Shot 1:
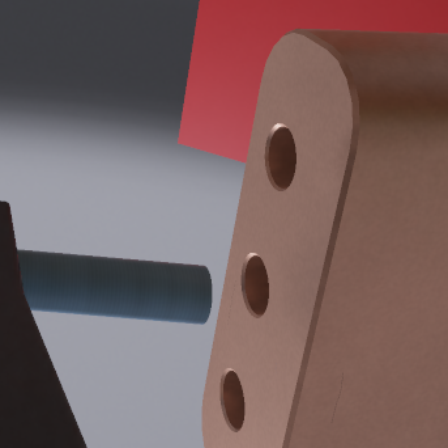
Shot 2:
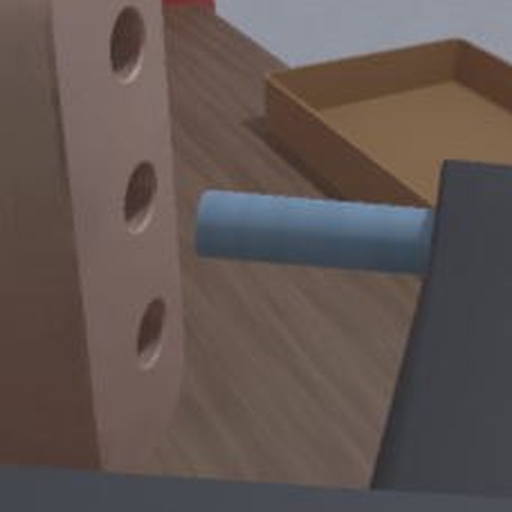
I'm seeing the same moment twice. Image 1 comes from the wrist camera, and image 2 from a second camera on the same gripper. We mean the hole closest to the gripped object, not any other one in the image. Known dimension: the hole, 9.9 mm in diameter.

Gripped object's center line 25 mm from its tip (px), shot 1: [51, 282]
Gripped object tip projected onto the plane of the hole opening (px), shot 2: [128, 217]
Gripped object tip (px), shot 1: [202, 294]
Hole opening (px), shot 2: [141, 196]
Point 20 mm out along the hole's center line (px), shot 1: [140, 285]
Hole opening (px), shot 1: [254, 285]

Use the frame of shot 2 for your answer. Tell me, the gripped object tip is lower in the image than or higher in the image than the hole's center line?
Lower

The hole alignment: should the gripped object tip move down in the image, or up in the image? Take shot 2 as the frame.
Up

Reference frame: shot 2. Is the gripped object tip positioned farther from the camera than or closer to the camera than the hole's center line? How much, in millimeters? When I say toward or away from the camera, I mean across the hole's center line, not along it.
Closer, 3.2 mm

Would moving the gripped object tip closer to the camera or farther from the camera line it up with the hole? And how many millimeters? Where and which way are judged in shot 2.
Farther, 3.2 mm
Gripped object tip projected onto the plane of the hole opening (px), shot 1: [266, 294]
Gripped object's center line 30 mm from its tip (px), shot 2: [415, 241]
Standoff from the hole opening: 10.9 mm
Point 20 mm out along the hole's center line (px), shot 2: [275, 208]

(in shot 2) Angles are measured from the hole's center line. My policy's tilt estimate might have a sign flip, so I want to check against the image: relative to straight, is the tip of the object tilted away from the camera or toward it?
The tip is tilted toward the camera.

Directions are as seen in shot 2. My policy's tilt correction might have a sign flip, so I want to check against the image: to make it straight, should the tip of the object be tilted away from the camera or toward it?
The tip should be tilted away from the camera.
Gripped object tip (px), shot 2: [203, 223]
